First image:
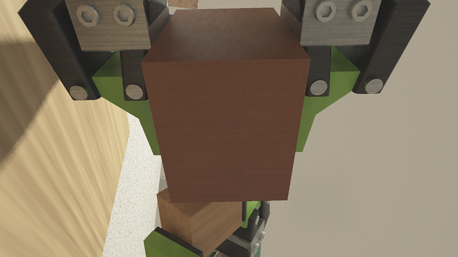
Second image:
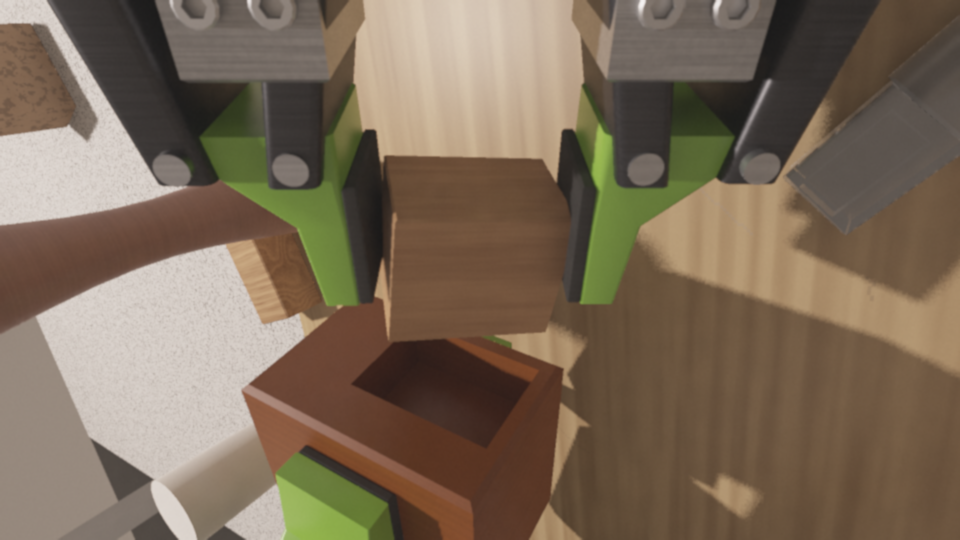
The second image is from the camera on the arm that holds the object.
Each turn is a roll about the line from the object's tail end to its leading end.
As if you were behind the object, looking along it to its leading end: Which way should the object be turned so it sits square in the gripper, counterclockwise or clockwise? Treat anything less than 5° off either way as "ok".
Clockwise
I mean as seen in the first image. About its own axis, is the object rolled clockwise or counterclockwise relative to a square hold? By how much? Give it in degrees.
11° clockwise
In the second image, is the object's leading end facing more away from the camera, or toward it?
Away
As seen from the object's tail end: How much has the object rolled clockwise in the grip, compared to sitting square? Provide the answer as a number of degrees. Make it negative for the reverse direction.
-11
